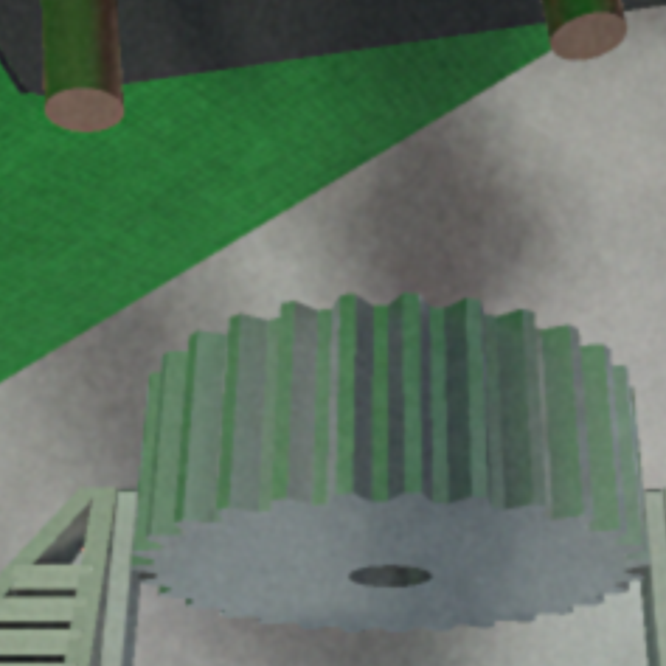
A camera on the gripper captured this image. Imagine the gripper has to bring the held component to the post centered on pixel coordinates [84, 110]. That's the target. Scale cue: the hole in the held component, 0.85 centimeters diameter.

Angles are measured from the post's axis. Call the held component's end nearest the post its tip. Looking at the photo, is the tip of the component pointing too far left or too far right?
It's pointing too far right.
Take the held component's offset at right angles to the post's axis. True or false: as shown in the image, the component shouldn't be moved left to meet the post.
False
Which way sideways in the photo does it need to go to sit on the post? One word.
left
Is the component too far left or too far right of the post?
right
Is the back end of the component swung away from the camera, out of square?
No
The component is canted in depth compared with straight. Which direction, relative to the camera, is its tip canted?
Away from the camera
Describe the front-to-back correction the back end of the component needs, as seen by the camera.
Leaning away from the camera
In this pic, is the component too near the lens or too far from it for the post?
Too far
